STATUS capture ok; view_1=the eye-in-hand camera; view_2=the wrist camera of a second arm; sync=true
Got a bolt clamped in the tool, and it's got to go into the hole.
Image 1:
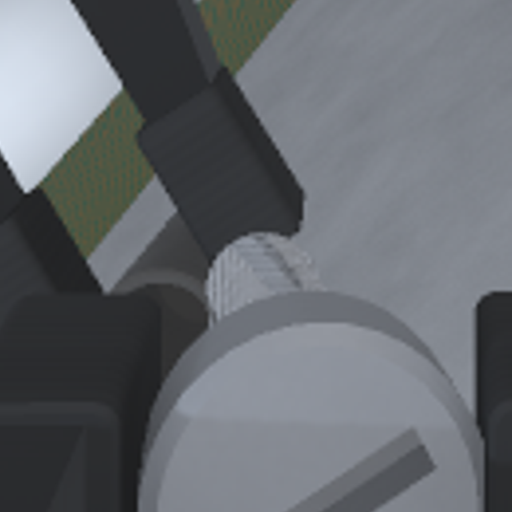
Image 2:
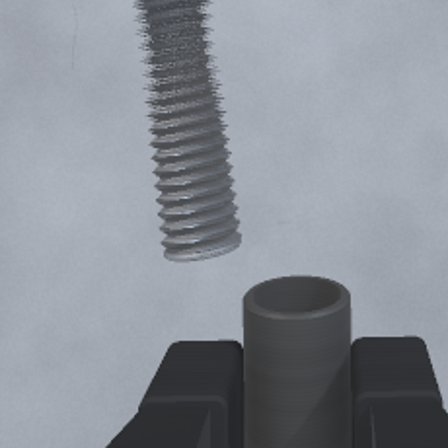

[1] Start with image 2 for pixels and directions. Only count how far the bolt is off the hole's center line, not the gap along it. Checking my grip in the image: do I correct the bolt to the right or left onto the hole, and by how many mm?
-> Right, 14 mm

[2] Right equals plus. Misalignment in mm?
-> -14 mm

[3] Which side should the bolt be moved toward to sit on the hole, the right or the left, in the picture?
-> right

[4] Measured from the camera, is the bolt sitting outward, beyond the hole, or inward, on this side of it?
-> Outward

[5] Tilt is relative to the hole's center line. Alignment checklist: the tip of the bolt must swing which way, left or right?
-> left

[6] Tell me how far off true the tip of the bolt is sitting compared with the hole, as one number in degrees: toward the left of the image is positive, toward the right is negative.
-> -6°

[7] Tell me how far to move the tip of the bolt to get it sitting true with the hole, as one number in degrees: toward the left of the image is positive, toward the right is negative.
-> 6°

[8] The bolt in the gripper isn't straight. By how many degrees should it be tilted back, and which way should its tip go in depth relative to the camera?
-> 4°, tip away from the camera

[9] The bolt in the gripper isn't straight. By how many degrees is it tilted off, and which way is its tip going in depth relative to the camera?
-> 4°, tip toward the camera

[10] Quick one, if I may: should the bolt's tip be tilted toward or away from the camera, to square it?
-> Away
